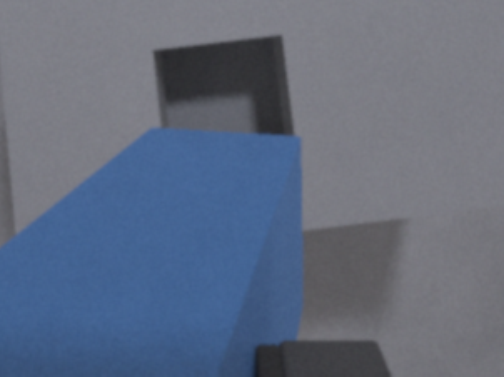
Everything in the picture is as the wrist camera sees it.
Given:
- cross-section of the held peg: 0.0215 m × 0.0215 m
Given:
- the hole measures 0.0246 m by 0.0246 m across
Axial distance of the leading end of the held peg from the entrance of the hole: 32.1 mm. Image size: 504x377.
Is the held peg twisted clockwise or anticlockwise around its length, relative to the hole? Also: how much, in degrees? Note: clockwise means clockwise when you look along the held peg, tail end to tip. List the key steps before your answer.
Across its tip, its midline runs from (155,204) to (298,216)
Matched to the hole, that would run from (156,212) to (297,207)
So it's rolled about 7° clockwise
=> 7 deg clockwise
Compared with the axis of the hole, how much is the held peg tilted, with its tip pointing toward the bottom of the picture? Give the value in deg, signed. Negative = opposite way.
2
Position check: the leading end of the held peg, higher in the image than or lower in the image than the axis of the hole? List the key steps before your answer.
Tip at (225,210), hole at (225,108)
Gap along the axis ≈ 32.1 mm
Pushed straight in, it lands at (218,142)
Its miss has a component of 33.9 px toward the bottom of the picture
Scale that way ≈ 5.5 px/mm
Offset = 33.9 / 5.5 = 6.2 mm
=> Lower
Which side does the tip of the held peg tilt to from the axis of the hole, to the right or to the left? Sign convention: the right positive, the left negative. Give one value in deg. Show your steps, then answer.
Tip at (225,210)
30 mm back along its center line: (166,316)
If it were straight, that would be at (238,331)
The difference has a component of 71.3 px to the left
At about 10.2 px/mm, that's 71.3 / 10.2 = 7.0 mm
Its tail end leans asin(7.0 / 30) = 13° that way, so its tip points to the right
=> 13
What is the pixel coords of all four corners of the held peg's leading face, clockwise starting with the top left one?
(156,130), (297,139), (299,295), (154,279)
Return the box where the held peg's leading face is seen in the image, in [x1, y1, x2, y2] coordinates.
[154, 130, 299, 295]
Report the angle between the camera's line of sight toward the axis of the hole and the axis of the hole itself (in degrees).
14
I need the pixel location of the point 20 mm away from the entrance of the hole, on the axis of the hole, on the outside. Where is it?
(230,139)
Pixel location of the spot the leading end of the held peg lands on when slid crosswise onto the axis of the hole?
(234,165)
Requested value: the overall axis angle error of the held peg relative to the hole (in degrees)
14
